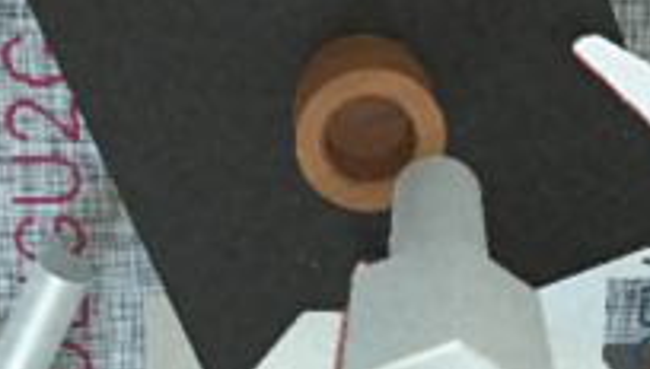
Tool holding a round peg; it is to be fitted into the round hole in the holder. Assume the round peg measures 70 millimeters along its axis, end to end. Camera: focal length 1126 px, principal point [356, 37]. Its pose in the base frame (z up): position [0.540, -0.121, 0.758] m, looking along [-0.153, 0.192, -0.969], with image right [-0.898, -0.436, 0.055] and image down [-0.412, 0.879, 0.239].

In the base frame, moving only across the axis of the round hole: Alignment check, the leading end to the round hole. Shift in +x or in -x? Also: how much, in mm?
+x, 8.2 mm
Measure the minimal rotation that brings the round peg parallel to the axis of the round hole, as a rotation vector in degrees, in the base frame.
[5, -5, 0]
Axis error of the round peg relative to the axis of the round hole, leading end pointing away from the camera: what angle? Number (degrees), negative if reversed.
-1
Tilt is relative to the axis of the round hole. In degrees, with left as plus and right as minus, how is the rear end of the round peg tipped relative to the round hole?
+7°
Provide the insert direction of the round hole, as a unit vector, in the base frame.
[0.00, 0.00, -1.00]
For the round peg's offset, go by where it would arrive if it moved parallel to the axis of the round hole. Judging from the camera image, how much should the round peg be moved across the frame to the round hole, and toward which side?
9.2 mm toward the left
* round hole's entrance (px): [371, 141]
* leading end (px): [437, 196]
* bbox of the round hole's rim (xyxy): [324, 97, 417, 185]
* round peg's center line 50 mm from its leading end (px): [440, 355]
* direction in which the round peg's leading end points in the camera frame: [0.06, -0.29, 0.96]
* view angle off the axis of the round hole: 20 degrees
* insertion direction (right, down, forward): [-0.06, -0.24, 0.97]
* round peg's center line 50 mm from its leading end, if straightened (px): [484, 339]
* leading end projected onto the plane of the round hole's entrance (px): [418, 138]
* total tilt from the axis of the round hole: 7 degrees
